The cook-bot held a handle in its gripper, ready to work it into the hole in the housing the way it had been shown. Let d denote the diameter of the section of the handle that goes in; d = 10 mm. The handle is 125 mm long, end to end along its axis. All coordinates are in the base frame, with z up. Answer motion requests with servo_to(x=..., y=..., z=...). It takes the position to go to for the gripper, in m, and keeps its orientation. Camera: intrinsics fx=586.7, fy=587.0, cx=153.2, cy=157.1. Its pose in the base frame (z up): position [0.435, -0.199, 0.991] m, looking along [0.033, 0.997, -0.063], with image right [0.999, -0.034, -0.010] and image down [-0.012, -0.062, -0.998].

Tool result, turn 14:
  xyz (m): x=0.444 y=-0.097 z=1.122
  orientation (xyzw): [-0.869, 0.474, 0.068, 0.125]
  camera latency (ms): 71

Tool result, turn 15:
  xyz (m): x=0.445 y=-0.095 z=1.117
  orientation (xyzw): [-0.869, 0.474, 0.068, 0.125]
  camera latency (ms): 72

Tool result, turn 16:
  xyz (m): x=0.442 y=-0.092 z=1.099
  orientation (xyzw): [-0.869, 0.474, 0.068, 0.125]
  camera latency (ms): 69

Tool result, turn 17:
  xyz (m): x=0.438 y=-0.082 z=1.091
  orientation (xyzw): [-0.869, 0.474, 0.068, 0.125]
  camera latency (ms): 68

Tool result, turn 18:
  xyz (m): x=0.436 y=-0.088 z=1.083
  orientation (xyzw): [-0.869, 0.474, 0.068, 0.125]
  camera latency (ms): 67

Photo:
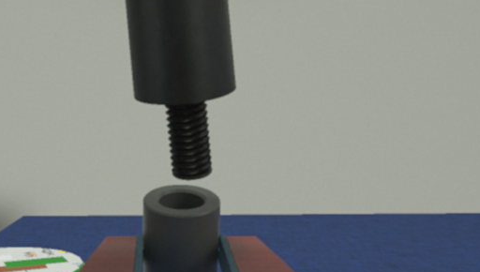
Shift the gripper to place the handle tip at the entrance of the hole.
servo_to(x=0.434, y=-0.083, z=1.076)
